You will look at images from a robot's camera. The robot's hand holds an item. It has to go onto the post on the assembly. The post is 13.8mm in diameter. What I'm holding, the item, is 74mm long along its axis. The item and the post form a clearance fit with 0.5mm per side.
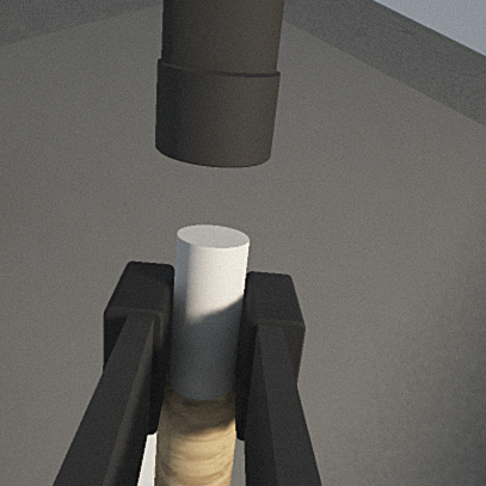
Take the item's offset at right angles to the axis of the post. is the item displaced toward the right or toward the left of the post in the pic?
toward the left

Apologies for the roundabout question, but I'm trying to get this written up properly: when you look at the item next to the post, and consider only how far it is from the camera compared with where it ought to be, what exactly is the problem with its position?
It's too close to the camera

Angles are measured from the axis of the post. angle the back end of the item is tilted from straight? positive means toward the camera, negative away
+5°
